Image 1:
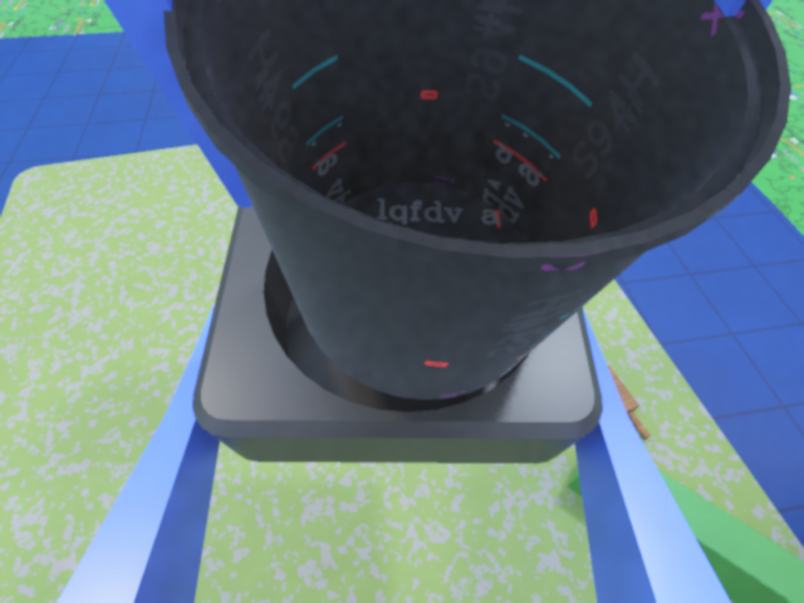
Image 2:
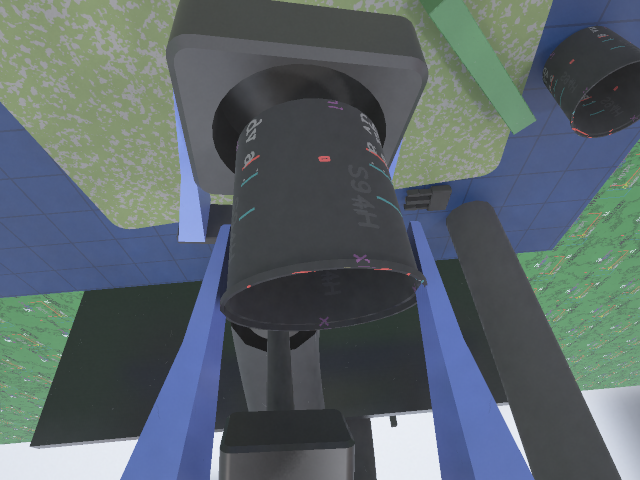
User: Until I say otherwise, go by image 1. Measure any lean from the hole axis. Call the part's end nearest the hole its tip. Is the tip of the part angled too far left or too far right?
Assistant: Too far left
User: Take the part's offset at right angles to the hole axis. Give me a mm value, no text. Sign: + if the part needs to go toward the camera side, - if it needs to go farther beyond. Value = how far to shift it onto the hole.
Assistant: -2.7
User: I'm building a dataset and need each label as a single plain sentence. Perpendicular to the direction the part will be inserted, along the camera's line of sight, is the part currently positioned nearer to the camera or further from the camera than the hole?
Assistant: It is positioned nearer to the camera.
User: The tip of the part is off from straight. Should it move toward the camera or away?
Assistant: toward
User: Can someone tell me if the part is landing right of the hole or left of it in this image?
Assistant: It's landing right of it.
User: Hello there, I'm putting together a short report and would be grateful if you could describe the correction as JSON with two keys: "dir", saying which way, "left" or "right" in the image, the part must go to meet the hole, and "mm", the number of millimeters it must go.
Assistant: {"dir": "left", "mm": 3.4}
